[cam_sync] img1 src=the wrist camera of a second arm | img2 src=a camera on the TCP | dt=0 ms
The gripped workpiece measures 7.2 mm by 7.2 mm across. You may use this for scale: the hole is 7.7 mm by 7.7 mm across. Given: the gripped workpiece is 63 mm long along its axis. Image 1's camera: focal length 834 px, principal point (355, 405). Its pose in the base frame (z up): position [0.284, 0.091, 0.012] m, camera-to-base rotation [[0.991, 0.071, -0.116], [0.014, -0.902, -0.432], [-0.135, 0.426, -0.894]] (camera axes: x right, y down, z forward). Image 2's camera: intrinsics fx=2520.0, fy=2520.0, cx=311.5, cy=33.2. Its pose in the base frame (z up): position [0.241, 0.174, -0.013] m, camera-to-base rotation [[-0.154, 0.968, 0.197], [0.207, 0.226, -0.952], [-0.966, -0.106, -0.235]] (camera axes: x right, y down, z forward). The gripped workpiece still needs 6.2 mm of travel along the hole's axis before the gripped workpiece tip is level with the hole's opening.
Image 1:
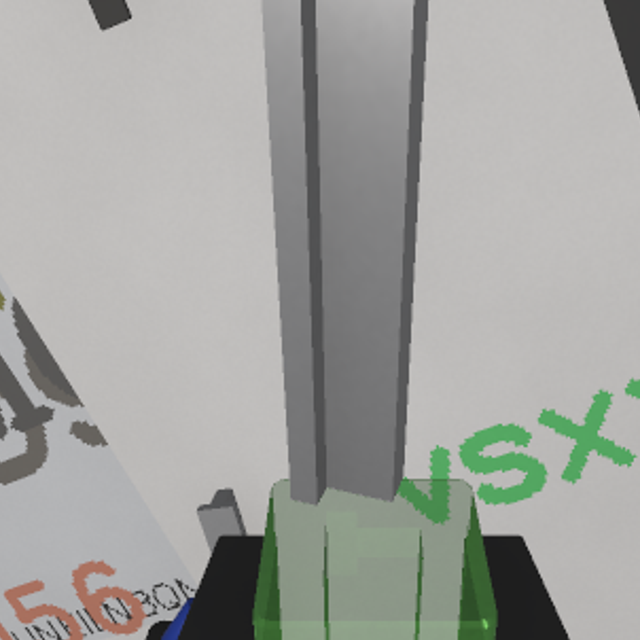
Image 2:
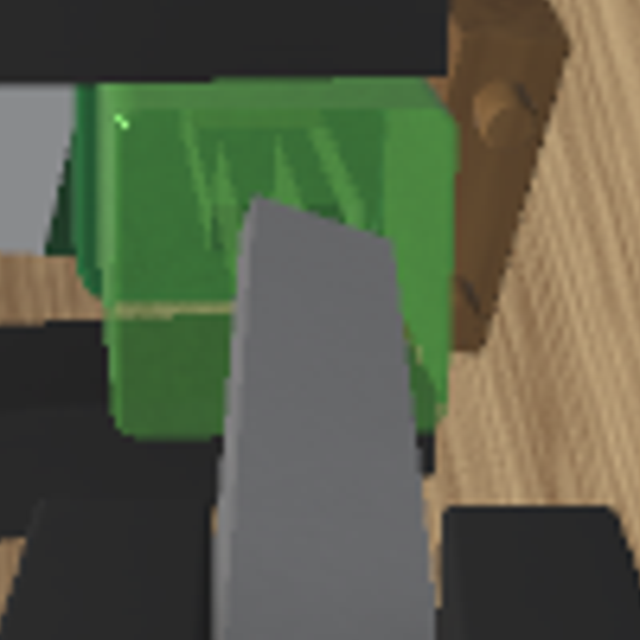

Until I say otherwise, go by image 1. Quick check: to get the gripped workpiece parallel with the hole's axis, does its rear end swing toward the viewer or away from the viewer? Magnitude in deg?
Away, 6 deg
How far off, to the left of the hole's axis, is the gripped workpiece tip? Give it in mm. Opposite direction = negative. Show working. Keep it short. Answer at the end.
Tip at (352, 478), hole at (373, 542)
Gap along the axis ≈ 6.2 mm
Pushed straight in, it lands at (352, 541)
Its miss has a component of 20.7 px to the left
Scale that way ≈ 12.52 px/mm
Offset = 20.7 / 12.52 = 1.7 mm
Answer: 1.7
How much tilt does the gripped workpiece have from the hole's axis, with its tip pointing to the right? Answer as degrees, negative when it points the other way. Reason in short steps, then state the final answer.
Tip at (352, 478)
30 mm back along its center line: (353, 68)
If it were straight, that would be at (351, 55)
The difference has a component of 2.8 px to the right
At about 17.94 px/mm, that's 2.8 / 17.94 = 0.2 mm
Its rear end leans asin(0.2 / 30) = 0° that way
Answer: 0
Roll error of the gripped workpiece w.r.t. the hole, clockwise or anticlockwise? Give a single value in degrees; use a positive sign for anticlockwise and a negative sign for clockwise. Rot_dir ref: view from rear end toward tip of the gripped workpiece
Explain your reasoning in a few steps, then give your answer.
Across its tip, its midline runs from (308, 468) to (398, 488)
Matched to the hole, that would run from (305, 478) to (399, 478)
So it's rolled about 18° clockwise
Answer: -18
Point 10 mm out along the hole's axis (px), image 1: (374, 437)
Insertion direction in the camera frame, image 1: [0.00, 0.85, 0.52]
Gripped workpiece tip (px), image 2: (299, 283)
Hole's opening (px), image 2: (285, 276)
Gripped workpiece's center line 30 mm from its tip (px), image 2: (298, 534)
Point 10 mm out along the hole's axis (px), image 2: (305, 341)
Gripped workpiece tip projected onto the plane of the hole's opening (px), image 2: (287, 246)
